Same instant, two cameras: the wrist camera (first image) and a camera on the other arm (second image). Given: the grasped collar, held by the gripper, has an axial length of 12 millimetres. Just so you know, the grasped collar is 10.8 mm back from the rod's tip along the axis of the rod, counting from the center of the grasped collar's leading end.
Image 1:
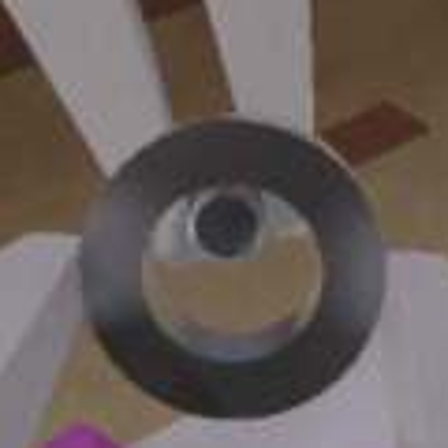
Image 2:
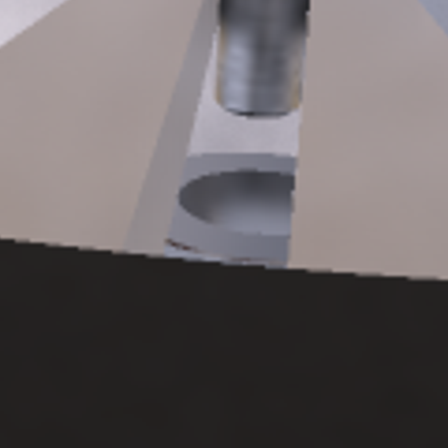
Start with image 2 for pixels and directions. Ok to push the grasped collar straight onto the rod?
Yes. It's lined up and straight, so slide it straight on.
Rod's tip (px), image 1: (226, 227)
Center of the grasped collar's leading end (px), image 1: (236, 252)
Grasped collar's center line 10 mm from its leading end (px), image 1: (232, 270)
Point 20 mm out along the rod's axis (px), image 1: (216, 261)
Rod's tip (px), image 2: (256, 106)
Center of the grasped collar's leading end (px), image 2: (263, 200)
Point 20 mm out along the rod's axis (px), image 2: (243, 282)
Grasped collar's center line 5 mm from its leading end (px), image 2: (259, 243)
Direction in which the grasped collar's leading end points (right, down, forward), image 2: [0.06, -0.98, -0.17]
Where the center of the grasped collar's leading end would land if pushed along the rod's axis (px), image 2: (270, 103)
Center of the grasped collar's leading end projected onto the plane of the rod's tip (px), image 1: (240, 234)
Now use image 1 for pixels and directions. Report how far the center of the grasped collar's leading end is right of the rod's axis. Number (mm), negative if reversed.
1.7
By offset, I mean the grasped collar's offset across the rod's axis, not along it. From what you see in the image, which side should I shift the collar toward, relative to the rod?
The left
